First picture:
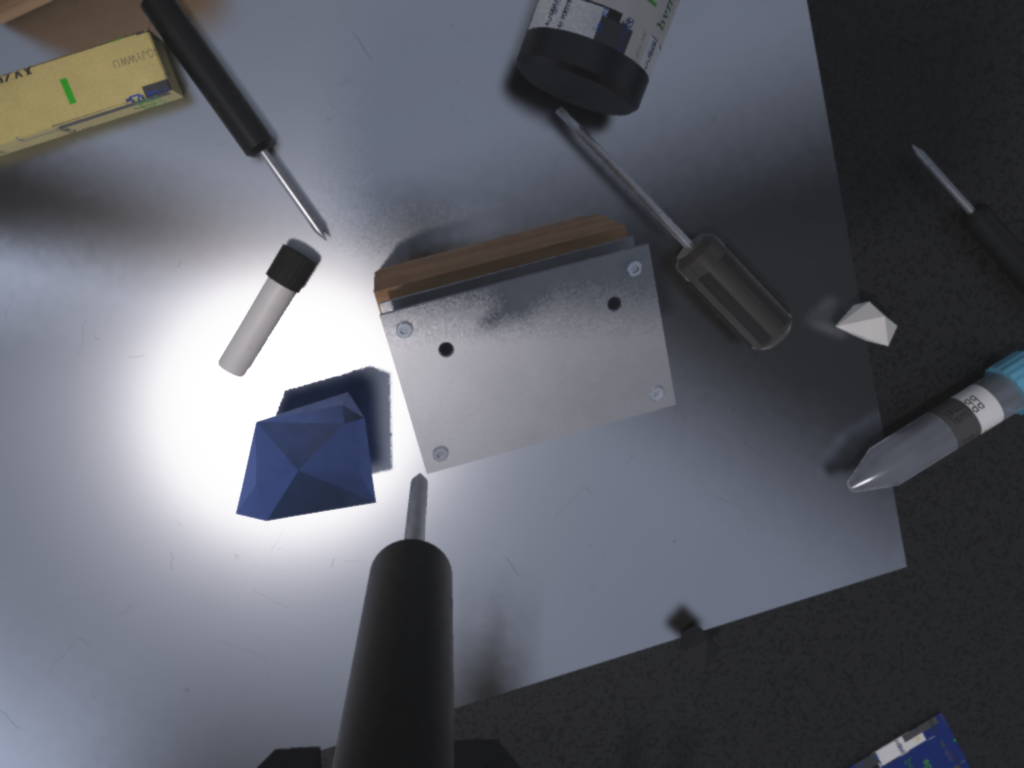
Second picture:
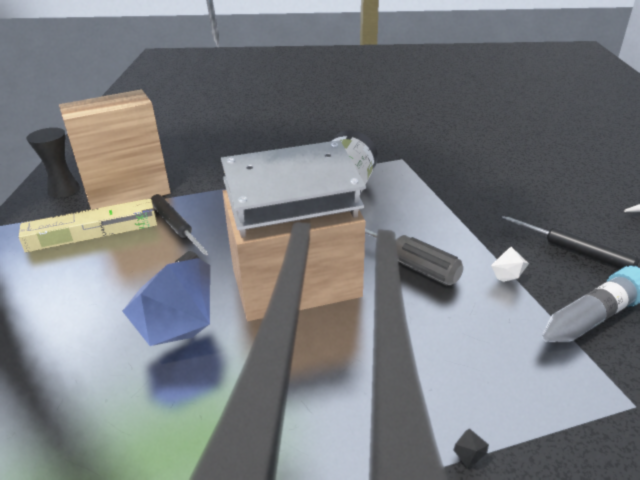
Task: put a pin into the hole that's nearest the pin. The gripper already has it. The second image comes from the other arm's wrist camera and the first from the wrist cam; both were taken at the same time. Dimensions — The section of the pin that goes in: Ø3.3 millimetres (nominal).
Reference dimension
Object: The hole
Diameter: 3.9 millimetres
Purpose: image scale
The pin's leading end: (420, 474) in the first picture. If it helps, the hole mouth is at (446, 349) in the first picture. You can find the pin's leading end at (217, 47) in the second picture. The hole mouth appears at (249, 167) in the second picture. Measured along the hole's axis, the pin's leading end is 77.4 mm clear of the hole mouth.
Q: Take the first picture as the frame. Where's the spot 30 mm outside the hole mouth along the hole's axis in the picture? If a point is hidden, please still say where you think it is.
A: (455, 382)
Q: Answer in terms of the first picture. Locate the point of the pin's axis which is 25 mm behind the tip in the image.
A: (415, 529)
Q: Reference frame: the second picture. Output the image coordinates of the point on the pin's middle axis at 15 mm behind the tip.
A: (212, 17)
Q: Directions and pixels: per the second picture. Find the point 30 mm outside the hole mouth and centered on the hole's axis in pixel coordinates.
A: (246, 124)
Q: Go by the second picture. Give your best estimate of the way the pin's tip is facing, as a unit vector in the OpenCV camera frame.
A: [0.06, 0.76, 0.65]
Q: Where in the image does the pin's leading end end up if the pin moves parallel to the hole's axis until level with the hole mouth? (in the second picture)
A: (231, 169)
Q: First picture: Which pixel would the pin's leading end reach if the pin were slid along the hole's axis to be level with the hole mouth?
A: (407, 359)
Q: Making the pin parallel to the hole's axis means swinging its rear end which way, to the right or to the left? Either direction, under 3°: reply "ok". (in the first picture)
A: Right
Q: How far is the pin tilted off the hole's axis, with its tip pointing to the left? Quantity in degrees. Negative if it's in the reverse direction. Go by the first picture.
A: -4
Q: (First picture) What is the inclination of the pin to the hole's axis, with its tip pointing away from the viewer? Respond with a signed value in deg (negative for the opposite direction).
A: 4
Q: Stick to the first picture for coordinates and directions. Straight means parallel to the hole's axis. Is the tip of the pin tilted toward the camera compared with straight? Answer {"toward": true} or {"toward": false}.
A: {"toward": false}
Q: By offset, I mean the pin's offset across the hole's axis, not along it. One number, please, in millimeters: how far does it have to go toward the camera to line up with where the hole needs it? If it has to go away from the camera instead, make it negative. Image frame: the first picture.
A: +1 mm
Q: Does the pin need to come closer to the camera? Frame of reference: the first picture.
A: Yes.
